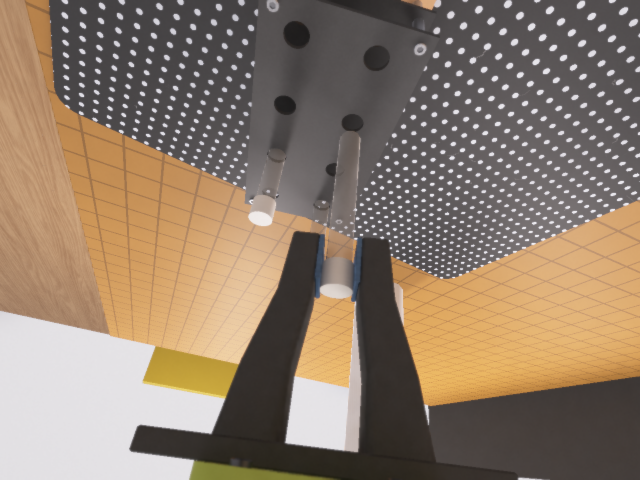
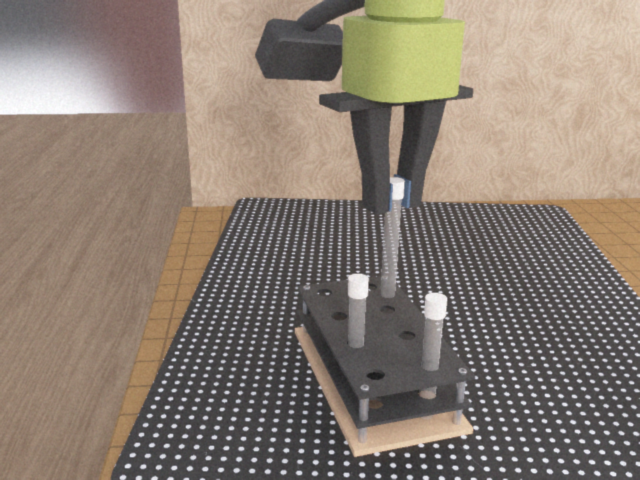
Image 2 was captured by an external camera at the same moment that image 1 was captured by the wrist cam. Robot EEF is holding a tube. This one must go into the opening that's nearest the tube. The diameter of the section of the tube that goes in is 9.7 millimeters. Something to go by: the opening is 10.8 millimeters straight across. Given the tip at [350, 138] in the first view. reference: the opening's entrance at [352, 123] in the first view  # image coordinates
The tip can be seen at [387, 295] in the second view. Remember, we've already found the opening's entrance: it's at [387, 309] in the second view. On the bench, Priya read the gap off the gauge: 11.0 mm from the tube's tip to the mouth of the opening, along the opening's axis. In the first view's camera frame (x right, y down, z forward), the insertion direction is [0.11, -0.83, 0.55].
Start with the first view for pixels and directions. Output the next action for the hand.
It's lined up and straight, so guide it straight in.
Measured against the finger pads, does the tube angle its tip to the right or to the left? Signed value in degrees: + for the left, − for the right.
0
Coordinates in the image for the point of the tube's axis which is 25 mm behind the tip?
[346, 177]
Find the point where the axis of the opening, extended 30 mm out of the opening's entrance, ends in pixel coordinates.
[348, 167]
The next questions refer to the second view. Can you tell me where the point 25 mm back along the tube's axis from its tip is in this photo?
[389, 260]
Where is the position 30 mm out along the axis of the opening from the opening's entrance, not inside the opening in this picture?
[389, 269]
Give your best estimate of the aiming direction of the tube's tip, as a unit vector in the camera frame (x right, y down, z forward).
[-0.01, 0.92, 0.40]
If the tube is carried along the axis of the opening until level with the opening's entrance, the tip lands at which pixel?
[386, 309]
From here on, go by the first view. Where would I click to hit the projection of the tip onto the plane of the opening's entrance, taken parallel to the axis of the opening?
[351, 123]
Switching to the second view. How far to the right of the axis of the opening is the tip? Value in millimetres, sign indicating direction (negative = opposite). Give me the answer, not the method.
-0.2
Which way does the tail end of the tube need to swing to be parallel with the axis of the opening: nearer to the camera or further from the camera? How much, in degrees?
0°
